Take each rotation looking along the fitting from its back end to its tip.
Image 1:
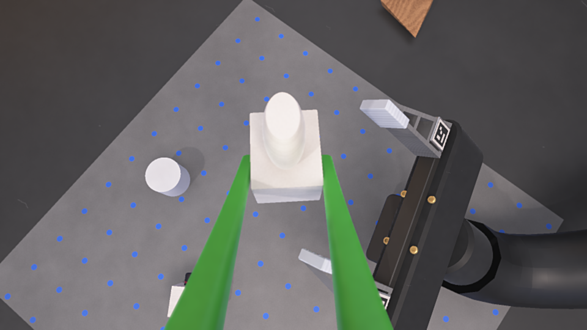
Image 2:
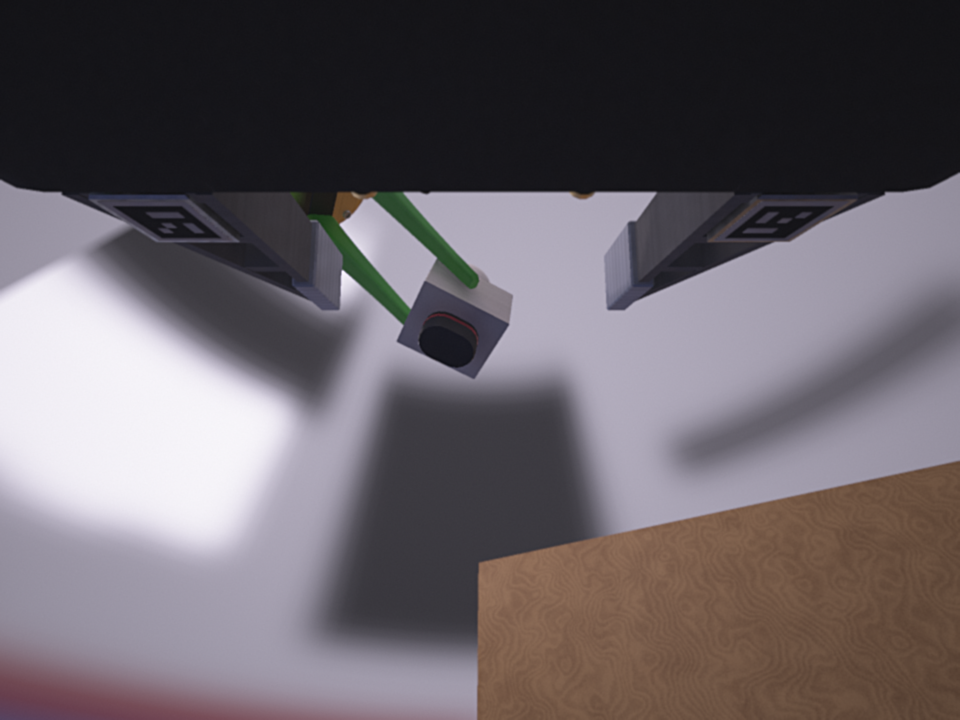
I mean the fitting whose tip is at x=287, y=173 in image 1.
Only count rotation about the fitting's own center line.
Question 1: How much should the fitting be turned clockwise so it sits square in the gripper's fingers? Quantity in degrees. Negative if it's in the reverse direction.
3
